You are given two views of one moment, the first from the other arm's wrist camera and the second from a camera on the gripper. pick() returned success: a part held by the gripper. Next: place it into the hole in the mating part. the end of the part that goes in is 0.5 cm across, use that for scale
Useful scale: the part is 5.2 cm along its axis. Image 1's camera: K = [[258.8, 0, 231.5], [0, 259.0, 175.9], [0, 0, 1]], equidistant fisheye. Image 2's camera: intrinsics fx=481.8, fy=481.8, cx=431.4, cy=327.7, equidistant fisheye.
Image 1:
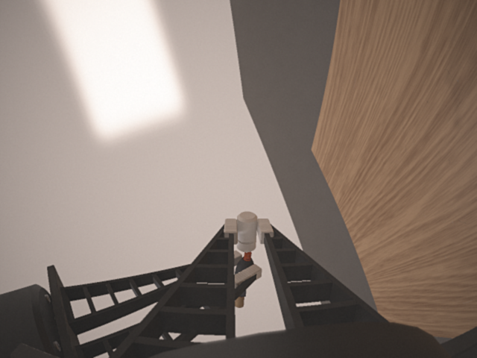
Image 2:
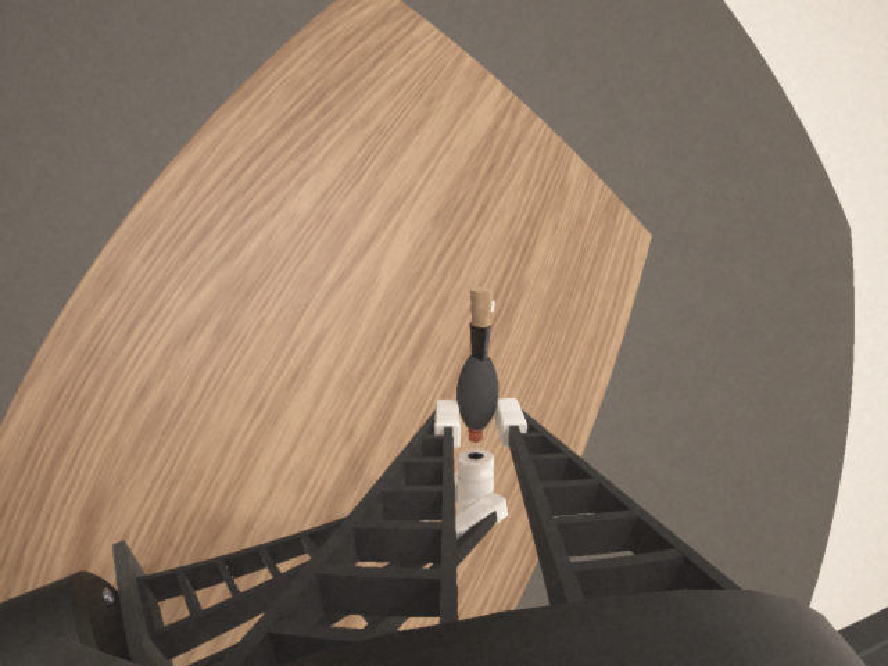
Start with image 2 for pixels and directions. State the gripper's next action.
Swing the part's rear end 2° left and 6° farther from the camera, pivoting on its leading end. Shift the part 1.8 mm closer to the camera. Then push it straight in.
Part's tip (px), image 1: (248, 252)
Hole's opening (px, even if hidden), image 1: (246, 246)
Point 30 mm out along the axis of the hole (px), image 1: (245, 279)
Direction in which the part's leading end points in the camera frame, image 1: [0.10, -0.94, -0.32]
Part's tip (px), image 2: (475, 439)
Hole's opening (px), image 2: (475, 456)
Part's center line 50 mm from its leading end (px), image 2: (481, 296)
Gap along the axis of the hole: 5.6 mm
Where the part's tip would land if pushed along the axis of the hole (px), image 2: (475, 453)
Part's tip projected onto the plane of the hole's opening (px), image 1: (248, 245)
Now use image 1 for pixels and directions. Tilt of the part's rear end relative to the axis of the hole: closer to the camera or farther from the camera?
Closer
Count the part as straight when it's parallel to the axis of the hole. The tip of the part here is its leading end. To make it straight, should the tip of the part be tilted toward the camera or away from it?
The tip should be tilted 3° toward the camera.
